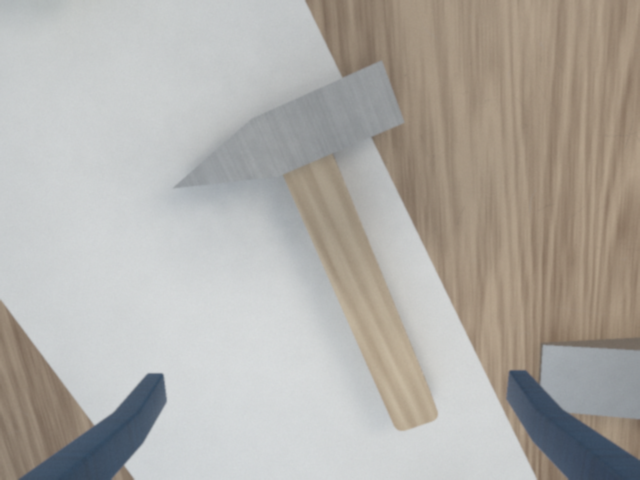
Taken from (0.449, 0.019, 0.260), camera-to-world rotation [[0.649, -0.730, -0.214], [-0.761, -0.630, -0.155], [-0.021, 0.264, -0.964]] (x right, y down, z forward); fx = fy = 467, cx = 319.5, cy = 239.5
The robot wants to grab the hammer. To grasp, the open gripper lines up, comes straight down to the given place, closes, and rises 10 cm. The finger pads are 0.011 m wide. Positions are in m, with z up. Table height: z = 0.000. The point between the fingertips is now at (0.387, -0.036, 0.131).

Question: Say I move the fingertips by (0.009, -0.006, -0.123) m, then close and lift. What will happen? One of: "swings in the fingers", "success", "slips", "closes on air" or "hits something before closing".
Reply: swings in the fingers

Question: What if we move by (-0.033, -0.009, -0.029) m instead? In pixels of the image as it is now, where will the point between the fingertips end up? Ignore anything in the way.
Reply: (297, 414)

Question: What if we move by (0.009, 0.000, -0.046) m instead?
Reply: (348, 307)
